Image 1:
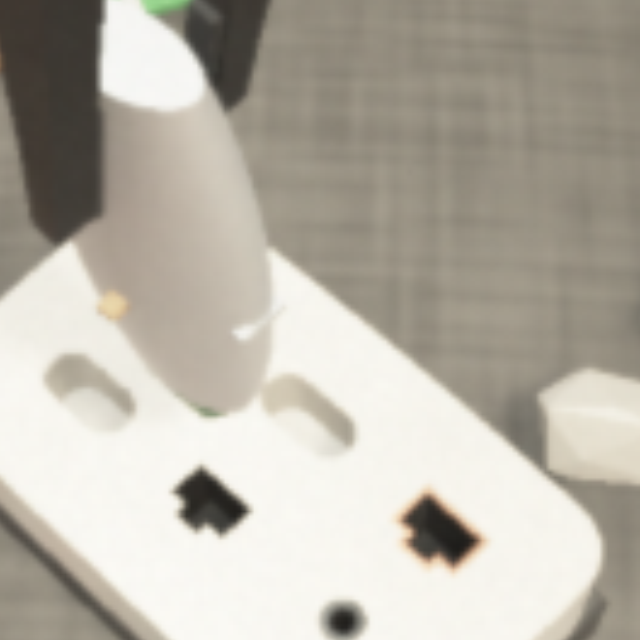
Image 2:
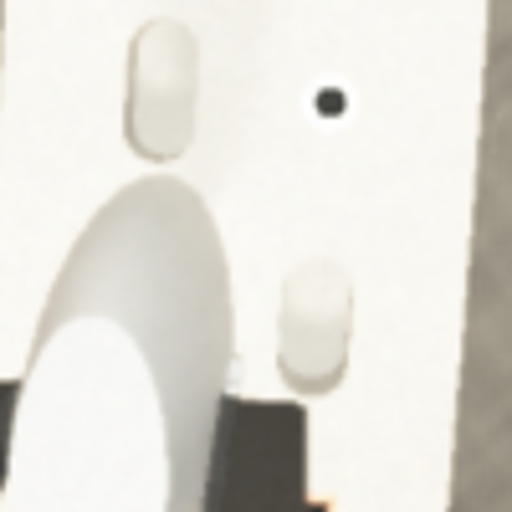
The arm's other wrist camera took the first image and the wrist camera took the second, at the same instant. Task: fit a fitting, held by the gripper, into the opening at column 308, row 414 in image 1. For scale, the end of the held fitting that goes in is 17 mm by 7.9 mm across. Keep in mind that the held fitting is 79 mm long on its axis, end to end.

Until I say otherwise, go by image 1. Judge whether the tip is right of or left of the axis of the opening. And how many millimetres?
Left, 16.2 mm
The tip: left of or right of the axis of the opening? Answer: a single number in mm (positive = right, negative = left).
-16.2
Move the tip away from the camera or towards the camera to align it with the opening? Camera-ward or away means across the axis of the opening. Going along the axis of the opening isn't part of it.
Away
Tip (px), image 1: (198, 400)
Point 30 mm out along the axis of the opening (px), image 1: (299, 315)
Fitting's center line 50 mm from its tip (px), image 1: (152, 203)
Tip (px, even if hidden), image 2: (183, 293)
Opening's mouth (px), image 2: (314, 328)
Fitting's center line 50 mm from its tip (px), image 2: (134, 392)
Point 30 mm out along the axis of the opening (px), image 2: (314, 380)
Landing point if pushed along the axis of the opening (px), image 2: (194, 270)
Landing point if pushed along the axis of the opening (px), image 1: (209, 452)
